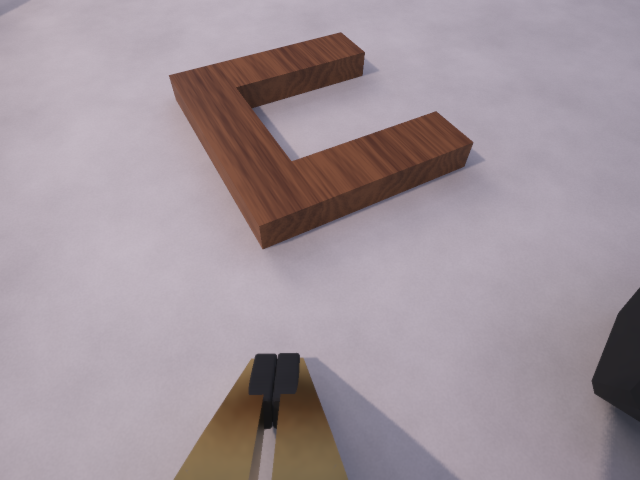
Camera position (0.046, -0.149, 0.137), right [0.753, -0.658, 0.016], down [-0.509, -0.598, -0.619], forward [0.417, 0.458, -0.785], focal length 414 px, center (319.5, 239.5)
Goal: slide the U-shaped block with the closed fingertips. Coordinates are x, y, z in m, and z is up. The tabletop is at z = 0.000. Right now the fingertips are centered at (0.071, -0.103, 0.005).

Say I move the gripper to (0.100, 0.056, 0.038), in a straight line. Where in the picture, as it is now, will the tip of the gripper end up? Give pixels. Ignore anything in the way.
(115, 49)

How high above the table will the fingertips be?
0.038 m

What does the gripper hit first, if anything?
Nothing

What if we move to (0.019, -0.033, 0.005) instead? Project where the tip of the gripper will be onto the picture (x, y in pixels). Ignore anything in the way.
(40, 314)
